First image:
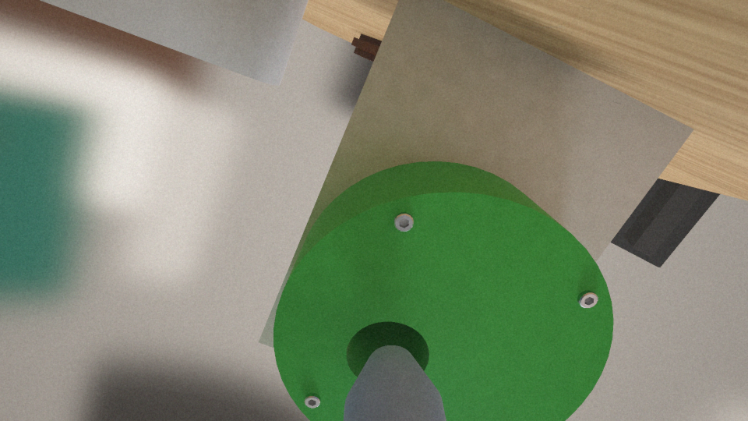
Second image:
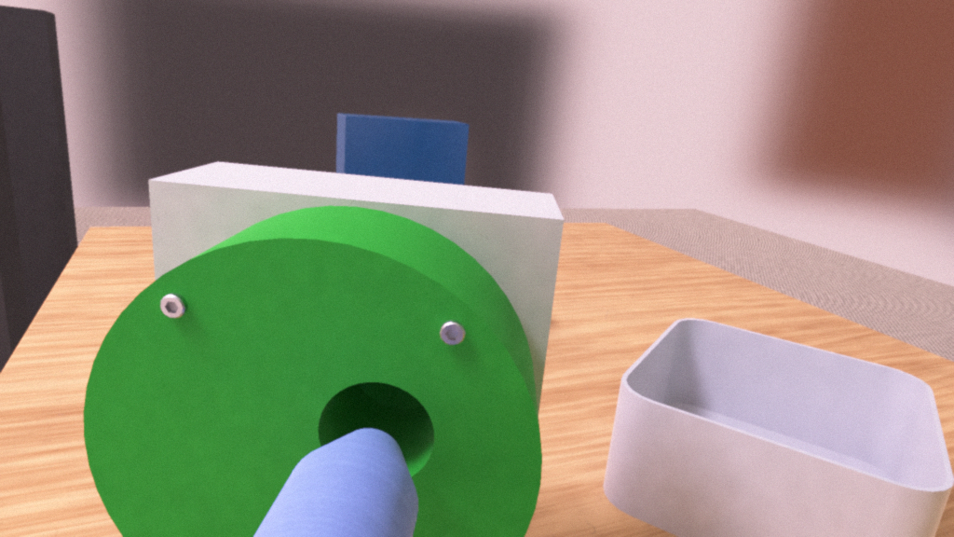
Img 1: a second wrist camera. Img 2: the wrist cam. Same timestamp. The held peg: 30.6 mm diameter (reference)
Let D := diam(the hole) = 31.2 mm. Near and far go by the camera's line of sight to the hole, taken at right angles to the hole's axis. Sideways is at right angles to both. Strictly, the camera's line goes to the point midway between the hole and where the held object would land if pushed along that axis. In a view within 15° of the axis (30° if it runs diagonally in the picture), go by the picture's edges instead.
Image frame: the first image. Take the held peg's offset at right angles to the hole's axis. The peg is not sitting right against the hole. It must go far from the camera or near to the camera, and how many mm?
Far from the camera, by 2 mm.
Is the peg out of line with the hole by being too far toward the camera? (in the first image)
Yes
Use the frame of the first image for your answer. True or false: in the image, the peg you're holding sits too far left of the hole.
False
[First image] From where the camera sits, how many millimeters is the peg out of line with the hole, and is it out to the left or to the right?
1 mm, to the right
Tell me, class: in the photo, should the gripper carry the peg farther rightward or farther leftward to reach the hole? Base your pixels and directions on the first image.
It should carry it farther leftward.
